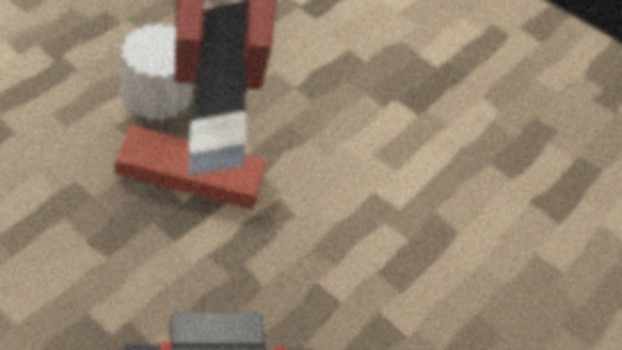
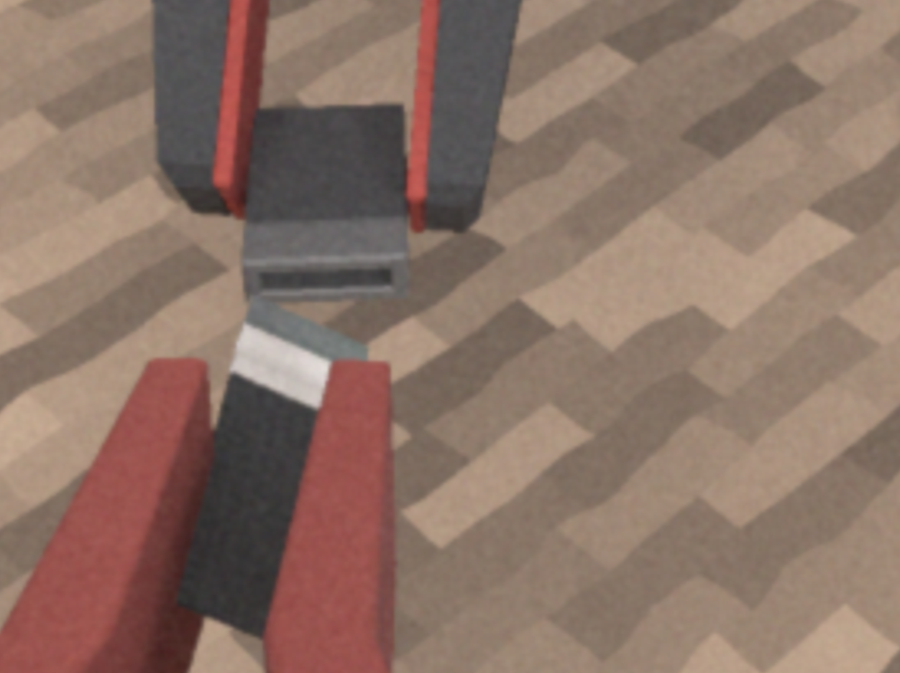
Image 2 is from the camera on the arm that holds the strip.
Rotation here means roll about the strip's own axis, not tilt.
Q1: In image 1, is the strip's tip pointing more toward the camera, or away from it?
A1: Toward
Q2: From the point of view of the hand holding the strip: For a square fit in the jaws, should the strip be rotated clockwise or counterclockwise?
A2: Counterclockwise
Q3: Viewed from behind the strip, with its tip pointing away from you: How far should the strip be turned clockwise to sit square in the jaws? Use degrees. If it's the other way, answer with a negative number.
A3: -29
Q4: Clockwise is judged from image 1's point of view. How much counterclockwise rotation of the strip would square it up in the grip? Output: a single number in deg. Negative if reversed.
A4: -29
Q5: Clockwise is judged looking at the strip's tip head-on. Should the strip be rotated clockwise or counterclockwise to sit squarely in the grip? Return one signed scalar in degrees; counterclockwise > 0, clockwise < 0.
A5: -29
